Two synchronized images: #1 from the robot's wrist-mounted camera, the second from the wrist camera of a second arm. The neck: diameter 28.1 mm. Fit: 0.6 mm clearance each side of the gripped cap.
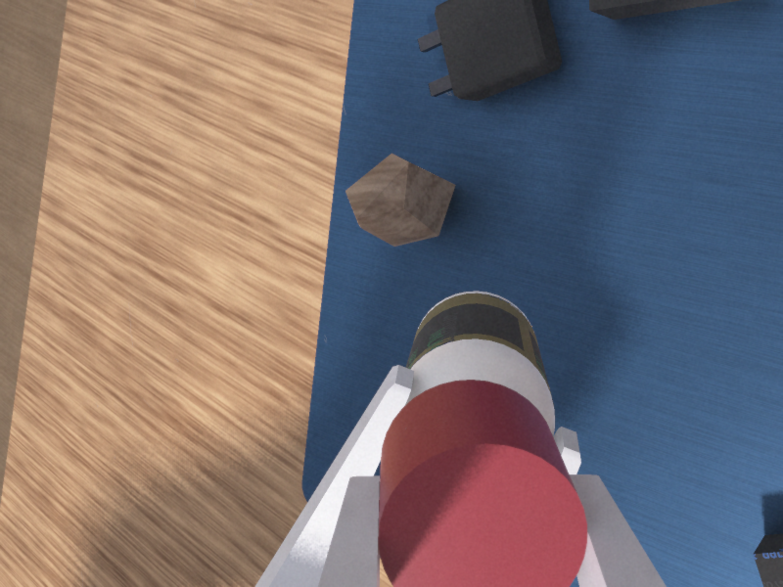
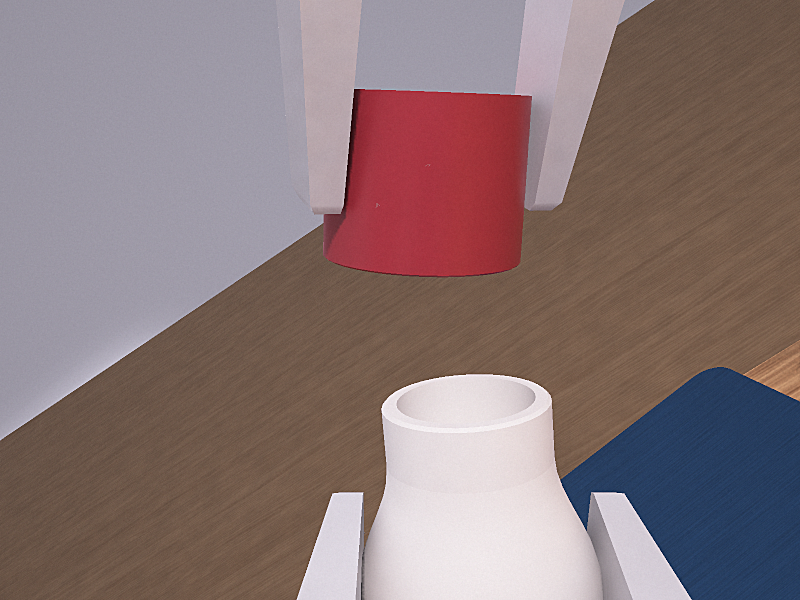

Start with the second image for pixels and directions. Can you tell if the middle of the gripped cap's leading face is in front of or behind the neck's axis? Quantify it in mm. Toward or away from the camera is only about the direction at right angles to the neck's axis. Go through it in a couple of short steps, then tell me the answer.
The second image: leading end at (421, 257), neck at (465, 398)
The first image: leading end at (468, 460), neck at (472, 472)
Let g be the gap along the axis, d the offset away from the second image's camera, and s the offset to the right in the second image
s ≈ -5.7 mm
In the second image it looks 24.7 mm out along the axis: 0.95 g + 0.32 d + 0.01 s = 24.7
In the first image it looks -2.1 mm out along the axis: 0.4 g - 0.84 d + 0.36 s = -2.1
Solving: g = 22.4 mm, d = 10.7 mm
Answer: 10.7 mm behind
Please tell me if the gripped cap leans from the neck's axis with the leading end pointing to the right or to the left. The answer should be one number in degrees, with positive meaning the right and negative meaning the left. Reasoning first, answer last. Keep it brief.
Leading end at (421, 257)
20 mm back along its center line: (426, 139)
If it were straight, that would be at (412, 139)
The difference has a component of 14.2 px to the right
At about 5.97 px/mm, that's 14.2 / 5.97 = 2.4 mm
Its rear end leans asin(2.4 / 20) = 7° that way, so its leading end points to the left
Answer: -7
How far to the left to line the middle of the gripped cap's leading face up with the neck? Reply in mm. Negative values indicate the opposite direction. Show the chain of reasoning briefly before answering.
Leading end at (421, 257), neck at (465, 398)
Gap along the axis ≈ 22.5 mm
Pushed straight on, it lands at (431, 381)
Its miss has a component of 33.0 px to the left
Scale that way ≈ 5.82 px/mm
Offset = 33.0 / 5.82 = 5.7 mm
Answer: -5.7
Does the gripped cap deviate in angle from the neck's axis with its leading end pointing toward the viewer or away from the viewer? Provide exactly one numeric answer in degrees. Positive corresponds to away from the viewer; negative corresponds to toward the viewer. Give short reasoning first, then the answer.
If it were straight, the gripped cap would be seen about 81° from end-on
It's seen about 80° from end-on
Its rear end leans 81 - 80 = 1° toward the viewer, so its leading end points away from the viewer
Answer: 1
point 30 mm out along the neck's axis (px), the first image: (471, 537)
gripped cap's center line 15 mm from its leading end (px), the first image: (475, 499)
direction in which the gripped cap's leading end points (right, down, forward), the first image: [0.00, -0.27, 0.96]
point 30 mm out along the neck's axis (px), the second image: (452, 218)
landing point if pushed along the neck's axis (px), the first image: (469, 420)
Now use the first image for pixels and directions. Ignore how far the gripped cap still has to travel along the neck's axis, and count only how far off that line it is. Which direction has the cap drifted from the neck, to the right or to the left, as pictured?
It has drifted to the left.
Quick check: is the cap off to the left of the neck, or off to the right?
It's off to the left.
